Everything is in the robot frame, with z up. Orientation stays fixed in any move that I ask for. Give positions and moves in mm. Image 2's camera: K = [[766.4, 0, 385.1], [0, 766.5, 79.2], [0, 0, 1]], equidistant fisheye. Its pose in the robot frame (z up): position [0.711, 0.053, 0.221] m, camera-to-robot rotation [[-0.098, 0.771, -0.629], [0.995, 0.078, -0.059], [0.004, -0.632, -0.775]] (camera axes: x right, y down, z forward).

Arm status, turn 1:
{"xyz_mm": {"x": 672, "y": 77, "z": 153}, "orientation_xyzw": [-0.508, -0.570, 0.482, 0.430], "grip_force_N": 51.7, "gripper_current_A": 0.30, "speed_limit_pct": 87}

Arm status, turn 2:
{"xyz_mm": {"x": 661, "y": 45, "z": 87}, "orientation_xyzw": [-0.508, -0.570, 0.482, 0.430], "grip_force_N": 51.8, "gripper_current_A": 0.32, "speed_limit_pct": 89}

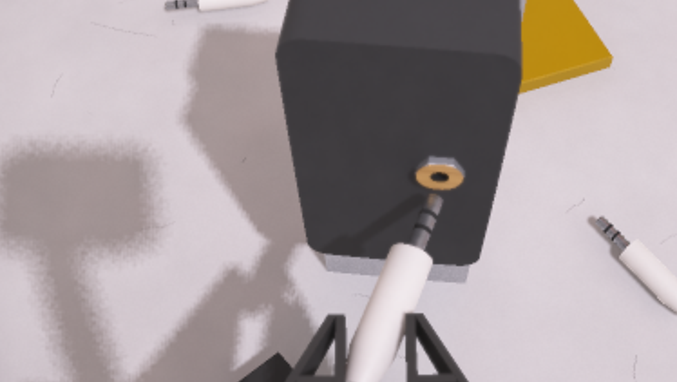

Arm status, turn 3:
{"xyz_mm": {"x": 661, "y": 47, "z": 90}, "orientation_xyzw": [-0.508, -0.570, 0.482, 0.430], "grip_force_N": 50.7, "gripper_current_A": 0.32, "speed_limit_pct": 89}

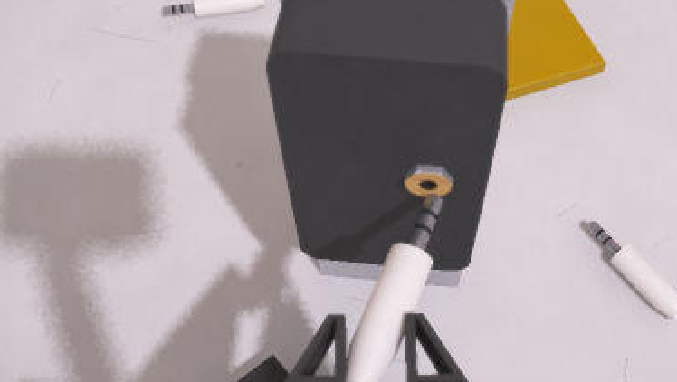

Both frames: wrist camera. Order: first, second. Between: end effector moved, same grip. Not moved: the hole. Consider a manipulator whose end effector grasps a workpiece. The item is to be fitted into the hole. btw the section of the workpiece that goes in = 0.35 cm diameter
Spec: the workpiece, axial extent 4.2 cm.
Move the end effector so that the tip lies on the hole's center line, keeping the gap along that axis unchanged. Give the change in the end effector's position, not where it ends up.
{"x": 0, "y": -2, "z": 2}
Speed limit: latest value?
89%
